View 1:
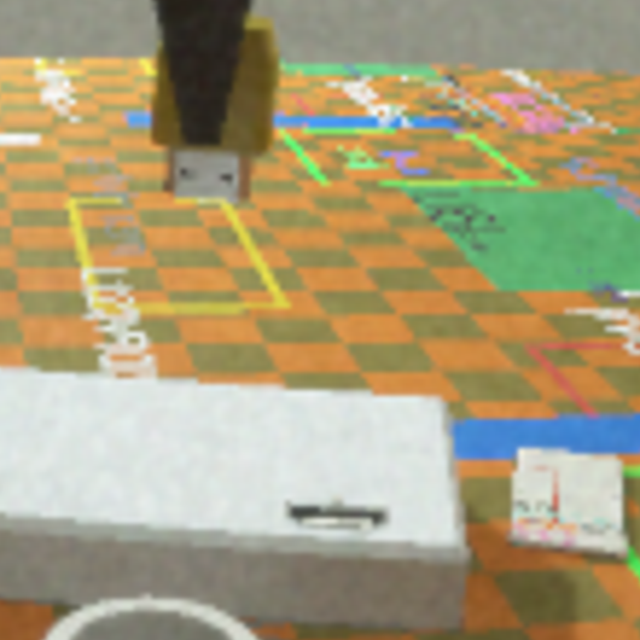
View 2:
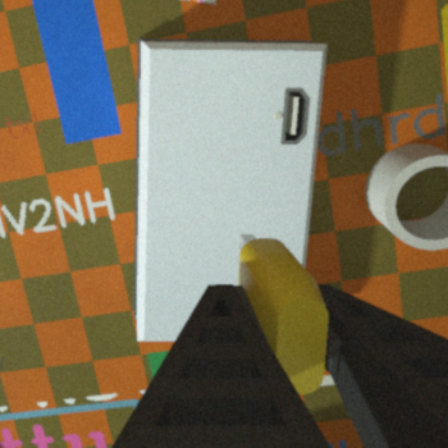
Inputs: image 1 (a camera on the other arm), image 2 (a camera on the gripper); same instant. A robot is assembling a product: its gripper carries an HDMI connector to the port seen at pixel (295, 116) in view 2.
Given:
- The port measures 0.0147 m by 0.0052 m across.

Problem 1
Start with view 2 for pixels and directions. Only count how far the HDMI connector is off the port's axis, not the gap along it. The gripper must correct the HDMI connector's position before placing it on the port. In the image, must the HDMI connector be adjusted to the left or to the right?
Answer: To the right
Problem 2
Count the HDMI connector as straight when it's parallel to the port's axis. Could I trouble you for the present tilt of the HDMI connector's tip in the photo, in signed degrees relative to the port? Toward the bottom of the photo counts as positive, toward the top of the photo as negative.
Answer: +2°
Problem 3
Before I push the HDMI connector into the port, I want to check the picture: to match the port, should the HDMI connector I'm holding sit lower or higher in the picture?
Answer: higher
